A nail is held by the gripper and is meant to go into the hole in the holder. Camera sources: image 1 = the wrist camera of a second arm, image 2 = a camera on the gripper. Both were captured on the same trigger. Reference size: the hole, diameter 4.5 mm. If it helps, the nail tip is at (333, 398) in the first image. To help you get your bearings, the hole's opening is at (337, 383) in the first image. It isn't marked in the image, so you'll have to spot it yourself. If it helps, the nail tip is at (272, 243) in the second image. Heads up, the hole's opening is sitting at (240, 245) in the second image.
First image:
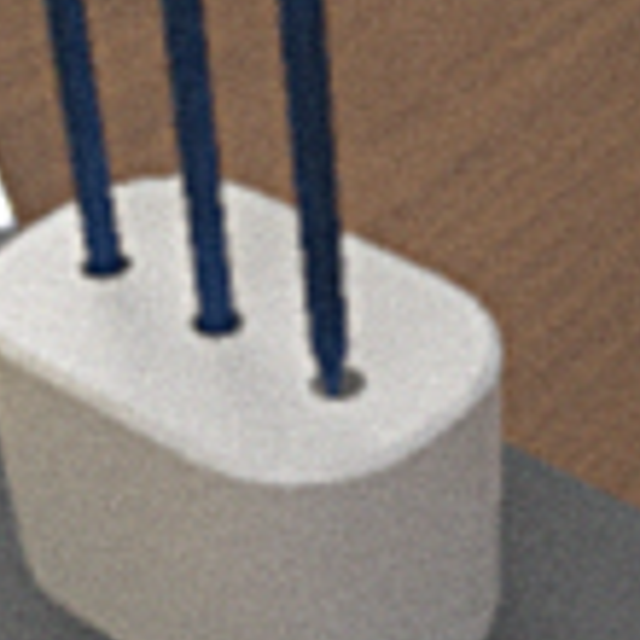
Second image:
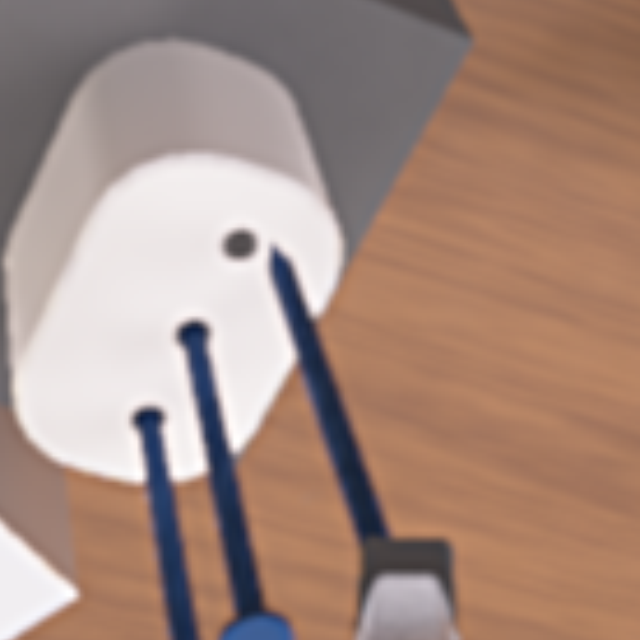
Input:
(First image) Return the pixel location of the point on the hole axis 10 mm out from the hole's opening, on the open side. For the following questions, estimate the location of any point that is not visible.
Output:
(331, 270)
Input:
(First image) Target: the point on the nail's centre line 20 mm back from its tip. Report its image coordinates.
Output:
(313, 161)
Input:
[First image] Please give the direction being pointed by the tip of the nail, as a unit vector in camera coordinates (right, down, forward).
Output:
[0.02, 0.67, 0.74]
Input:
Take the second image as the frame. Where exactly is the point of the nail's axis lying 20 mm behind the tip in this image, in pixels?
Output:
(309, 351)
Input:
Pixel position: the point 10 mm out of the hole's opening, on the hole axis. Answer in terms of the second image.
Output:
(253, 296)
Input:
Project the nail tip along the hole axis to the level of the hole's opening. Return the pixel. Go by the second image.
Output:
(270, 237)
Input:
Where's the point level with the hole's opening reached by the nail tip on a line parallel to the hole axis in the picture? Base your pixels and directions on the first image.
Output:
(334, 411)
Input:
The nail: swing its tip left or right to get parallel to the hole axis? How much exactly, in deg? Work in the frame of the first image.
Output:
1° left
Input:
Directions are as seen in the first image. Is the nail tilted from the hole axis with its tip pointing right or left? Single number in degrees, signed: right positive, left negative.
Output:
1
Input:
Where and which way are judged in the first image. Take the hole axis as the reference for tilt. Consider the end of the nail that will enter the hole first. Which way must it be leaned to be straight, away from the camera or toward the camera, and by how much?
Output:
Toward the camera, 2°
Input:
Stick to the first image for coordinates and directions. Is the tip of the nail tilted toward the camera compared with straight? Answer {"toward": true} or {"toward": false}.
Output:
{"toward": false}
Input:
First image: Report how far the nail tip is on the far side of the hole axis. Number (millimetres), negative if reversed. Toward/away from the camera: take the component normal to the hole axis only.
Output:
-3
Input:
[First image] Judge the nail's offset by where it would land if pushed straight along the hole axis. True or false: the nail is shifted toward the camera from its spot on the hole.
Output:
True
